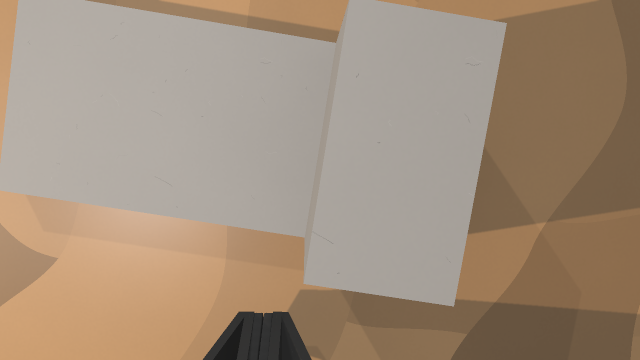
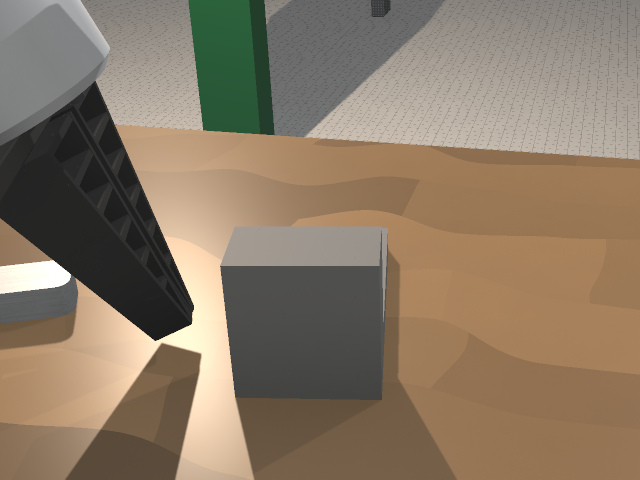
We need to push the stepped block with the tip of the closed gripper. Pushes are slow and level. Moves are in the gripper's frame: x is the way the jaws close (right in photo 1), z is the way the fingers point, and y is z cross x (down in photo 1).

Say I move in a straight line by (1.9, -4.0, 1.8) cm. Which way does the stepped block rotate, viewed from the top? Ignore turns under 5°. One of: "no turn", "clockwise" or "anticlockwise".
anticlockwise

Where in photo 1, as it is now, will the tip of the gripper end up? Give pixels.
(343, 160)
